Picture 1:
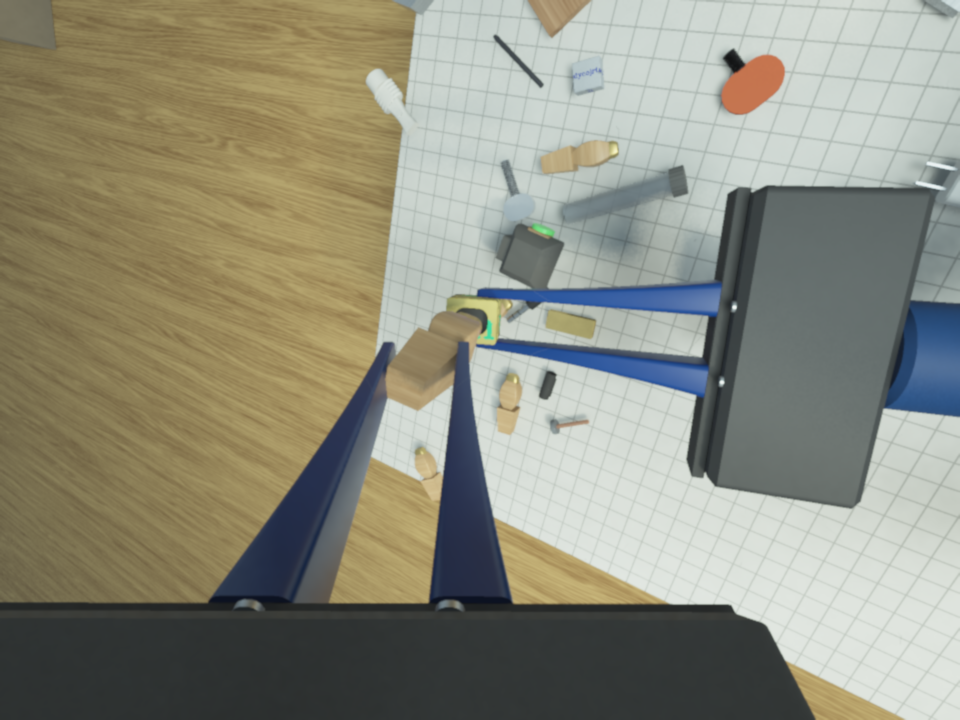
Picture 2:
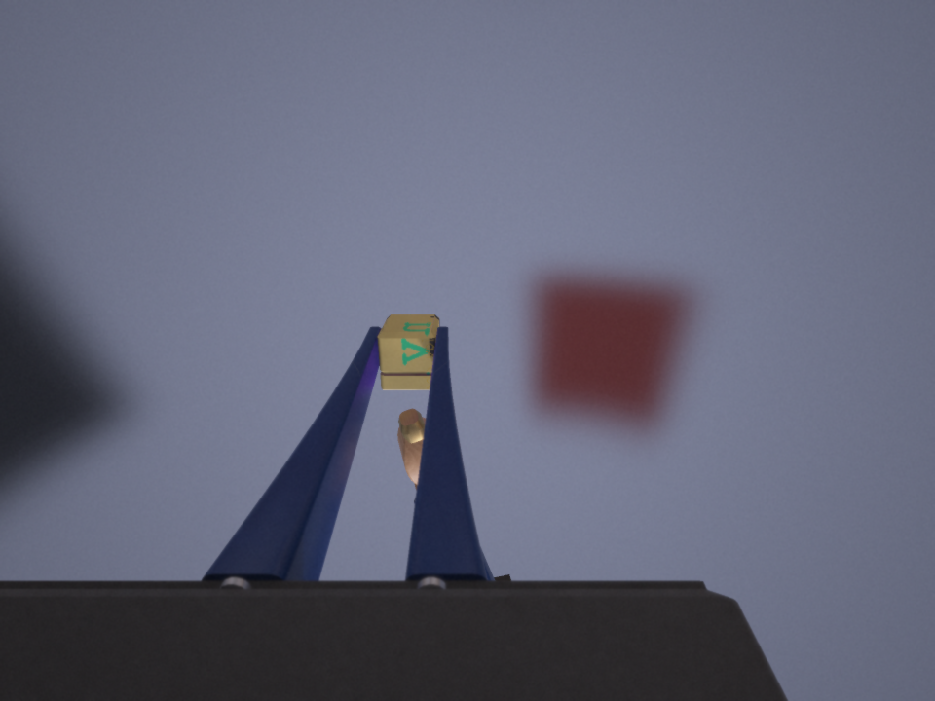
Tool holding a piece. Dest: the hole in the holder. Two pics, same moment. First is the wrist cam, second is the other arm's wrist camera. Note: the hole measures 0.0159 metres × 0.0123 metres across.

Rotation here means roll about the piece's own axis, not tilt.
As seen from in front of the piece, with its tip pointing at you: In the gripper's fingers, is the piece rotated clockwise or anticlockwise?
anticlockwise

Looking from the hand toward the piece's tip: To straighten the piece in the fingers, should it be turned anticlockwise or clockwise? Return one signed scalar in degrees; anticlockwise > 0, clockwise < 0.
16
